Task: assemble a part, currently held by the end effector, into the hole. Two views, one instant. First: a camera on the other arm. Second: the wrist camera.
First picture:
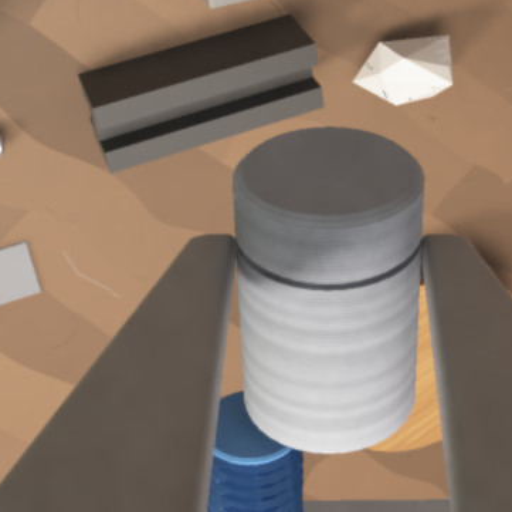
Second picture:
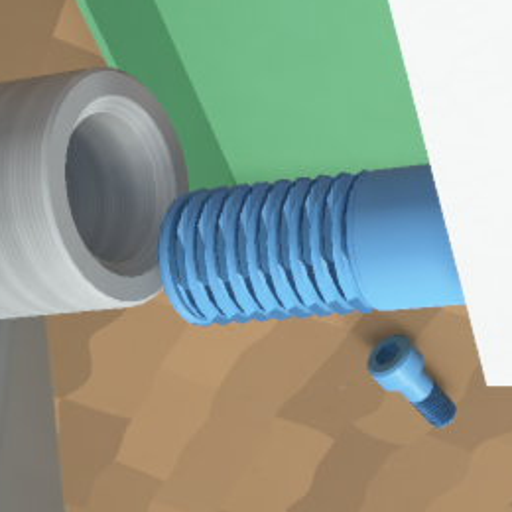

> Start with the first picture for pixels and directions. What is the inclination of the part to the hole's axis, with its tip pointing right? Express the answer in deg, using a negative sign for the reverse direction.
+1.1
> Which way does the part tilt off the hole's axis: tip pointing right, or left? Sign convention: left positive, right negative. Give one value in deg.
-1.1
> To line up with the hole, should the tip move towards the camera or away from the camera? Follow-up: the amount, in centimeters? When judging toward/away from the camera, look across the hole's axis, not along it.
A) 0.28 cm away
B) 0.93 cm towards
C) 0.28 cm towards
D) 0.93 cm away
A
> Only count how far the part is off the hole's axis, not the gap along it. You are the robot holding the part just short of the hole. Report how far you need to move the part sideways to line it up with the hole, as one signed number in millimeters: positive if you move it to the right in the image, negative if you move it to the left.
+9.0 mm
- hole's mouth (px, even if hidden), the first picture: (329, 393)
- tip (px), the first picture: (251, 422)
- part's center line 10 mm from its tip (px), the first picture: (253, 486)
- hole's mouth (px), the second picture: (124, 185)
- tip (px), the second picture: (193, 258)
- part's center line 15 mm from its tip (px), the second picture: (351, 242)
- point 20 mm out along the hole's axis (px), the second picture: (344, 158)
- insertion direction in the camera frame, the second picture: [-0.94, 0.11, 0.31]
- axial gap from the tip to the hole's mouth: 0.14 cm
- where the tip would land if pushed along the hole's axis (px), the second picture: (179, 259)
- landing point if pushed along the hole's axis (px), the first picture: (251, 413)
